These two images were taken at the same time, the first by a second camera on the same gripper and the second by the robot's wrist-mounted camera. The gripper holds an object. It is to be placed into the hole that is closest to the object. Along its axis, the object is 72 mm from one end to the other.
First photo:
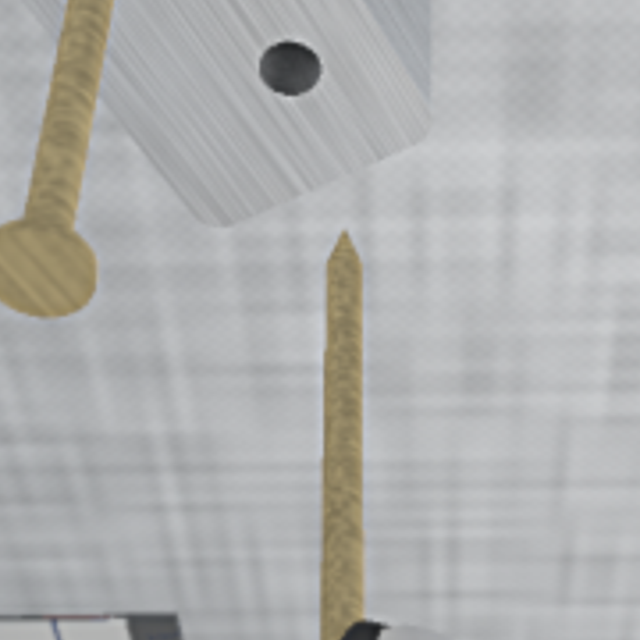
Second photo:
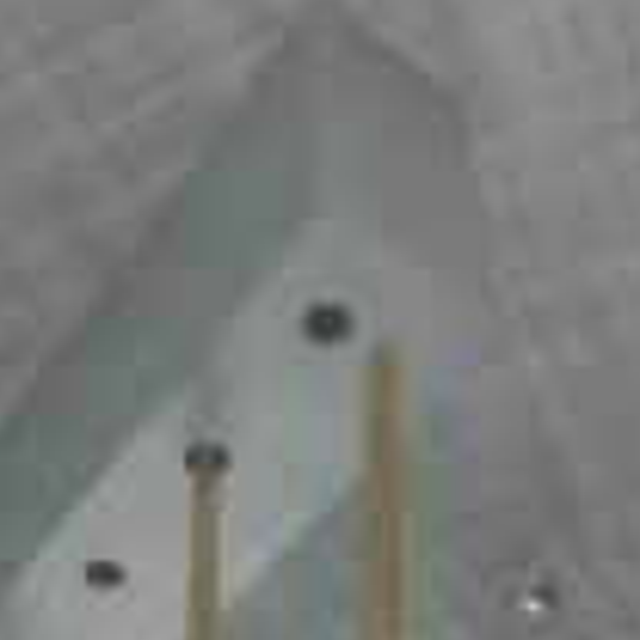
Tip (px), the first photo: (344, 231)
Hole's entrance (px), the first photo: (290, 68)
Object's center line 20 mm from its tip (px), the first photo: (343, 401)
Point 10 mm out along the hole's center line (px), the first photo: (284, 147)
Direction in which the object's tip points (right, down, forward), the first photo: [0.00, -0.79, 0.61]
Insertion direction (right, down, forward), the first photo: [0.02, -0.82, 0.57]
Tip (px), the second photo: (381, 333)
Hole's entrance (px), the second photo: (327, 323)
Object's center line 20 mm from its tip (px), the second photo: (381, 481)
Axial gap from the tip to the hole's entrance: 11.1 mm
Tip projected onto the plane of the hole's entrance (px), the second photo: (375, 263)
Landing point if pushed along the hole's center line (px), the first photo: (347, 144)
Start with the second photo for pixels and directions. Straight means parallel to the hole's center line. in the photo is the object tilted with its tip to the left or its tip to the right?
right
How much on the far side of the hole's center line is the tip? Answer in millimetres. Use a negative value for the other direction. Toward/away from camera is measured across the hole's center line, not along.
-7.0
